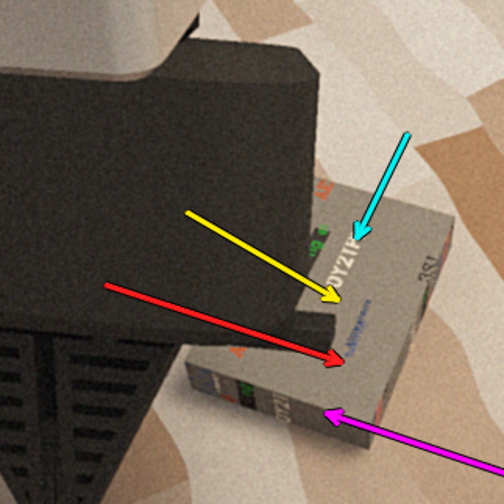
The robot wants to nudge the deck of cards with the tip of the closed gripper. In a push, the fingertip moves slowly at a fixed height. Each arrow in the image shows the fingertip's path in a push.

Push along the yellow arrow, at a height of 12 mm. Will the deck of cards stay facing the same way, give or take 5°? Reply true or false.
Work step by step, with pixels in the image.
The push goes from (187, 212) to (337, 299).
In the image, it goes mostly right.
The center of mass is at (328, 299). Projected to the push's height, it's at (328, 293).
The push's line passes through the center of mass.
Pushing right, through the center of mass, slides it with almost no turn.
Answer: true
